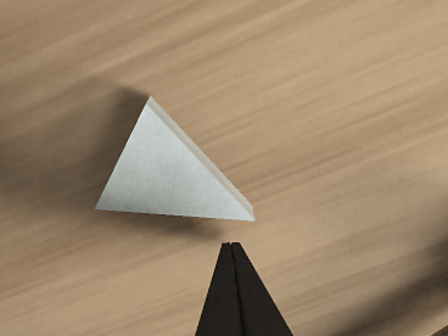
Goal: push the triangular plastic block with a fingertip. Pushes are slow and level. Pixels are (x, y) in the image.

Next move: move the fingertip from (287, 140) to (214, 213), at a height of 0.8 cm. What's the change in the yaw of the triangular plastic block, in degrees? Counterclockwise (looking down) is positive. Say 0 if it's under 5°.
-28
